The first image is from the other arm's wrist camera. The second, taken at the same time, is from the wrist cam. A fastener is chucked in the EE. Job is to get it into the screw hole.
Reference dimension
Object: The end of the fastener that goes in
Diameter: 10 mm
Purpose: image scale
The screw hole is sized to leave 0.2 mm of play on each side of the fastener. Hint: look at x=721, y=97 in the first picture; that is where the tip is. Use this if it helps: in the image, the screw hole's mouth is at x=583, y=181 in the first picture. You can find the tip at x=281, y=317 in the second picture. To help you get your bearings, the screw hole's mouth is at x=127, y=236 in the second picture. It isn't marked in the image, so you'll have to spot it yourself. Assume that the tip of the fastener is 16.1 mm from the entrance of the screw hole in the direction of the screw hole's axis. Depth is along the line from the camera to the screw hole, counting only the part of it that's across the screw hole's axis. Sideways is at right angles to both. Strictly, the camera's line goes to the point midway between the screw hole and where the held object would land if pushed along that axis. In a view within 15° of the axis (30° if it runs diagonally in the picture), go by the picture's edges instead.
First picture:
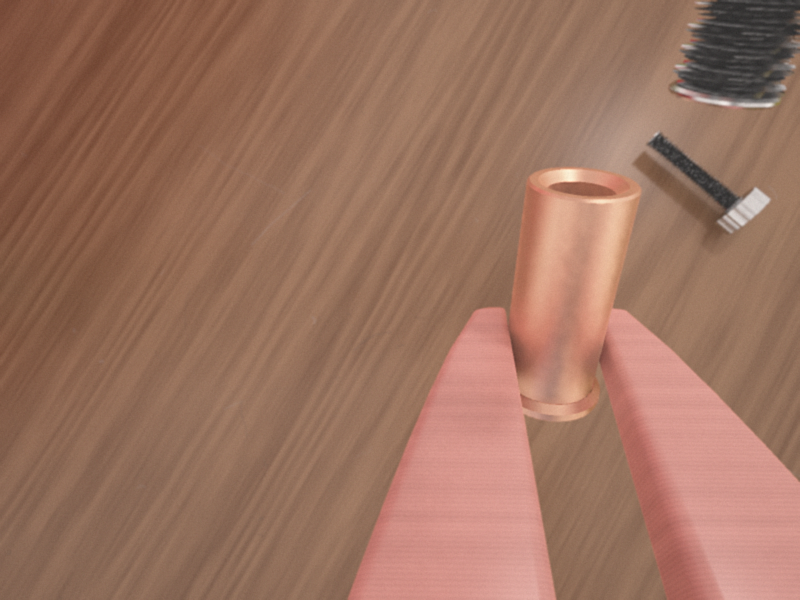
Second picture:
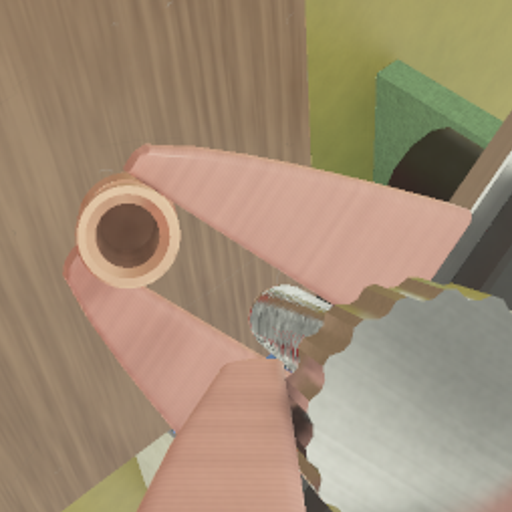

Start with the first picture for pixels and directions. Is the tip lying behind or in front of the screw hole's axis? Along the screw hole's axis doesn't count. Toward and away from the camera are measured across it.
In front

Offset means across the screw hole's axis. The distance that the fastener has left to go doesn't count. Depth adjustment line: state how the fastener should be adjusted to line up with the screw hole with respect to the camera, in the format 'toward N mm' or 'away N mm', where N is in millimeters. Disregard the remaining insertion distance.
away 21.4 mm

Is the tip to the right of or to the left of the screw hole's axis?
Right

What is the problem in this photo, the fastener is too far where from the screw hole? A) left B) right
B

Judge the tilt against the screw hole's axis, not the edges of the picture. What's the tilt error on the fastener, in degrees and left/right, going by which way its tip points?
3° left

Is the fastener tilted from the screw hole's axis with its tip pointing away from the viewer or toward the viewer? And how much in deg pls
Away, 3 degrees

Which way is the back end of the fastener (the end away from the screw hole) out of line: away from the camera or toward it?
Toward it
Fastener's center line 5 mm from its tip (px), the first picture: x=742, y=39
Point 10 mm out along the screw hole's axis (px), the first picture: x=595, y=114
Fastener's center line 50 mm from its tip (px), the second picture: x=396, y=396
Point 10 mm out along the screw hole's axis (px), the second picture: x=127, y=240
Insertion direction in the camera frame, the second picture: [0.01, -0.16, 0.99]
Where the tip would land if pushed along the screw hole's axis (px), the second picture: x=266, y=302
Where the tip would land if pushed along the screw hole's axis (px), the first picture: x=674, y=250
